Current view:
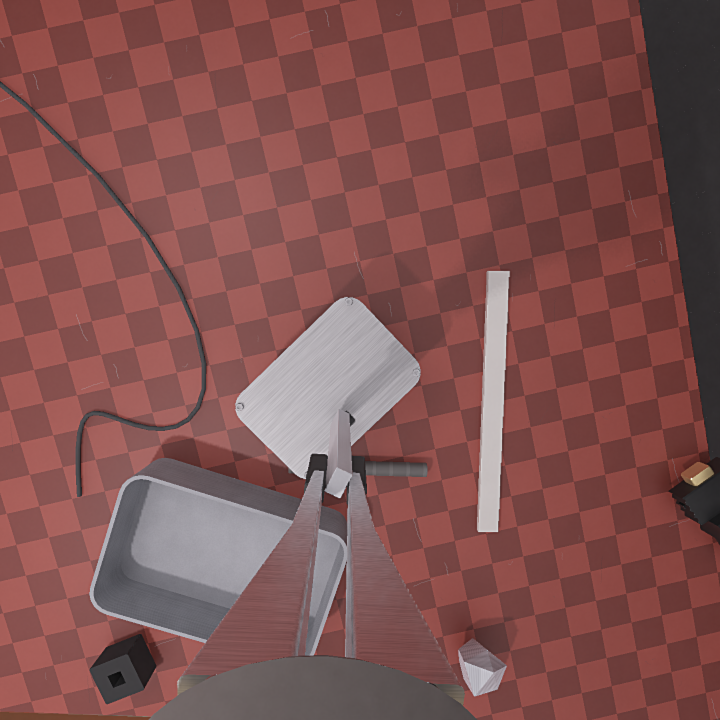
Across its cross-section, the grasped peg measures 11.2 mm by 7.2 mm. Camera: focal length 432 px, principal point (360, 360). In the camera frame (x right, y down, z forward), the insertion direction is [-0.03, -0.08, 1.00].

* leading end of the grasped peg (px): (340, 419)
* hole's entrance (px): (343, 422)
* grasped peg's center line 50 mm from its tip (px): (339, 447)
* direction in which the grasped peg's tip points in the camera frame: [-0.04, -0.15, 0.99]
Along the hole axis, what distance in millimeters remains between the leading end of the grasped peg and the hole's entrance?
Hard to tell from nearly end-on: probably 0 to 15 mm. A side view would settle it.
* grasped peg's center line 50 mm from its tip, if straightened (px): (338, 441)
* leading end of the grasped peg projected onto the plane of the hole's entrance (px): (340, 415)
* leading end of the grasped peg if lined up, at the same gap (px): (343, 426)
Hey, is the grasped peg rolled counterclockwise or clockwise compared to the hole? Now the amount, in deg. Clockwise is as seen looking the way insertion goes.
counterclockwise, 19°
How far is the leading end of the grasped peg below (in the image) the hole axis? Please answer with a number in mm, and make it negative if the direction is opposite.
-4.3
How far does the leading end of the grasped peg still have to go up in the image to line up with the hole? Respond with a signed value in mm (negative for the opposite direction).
-4.3
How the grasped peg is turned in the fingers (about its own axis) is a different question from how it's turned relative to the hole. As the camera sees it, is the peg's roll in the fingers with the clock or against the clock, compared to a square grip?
with the clock
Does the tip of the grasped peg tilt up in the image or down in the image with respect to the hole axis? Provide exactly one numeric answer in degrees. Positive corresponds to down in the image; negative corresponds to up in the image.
-4
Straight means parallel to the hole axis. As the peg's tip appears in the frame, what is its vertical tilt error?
Tip tilted up
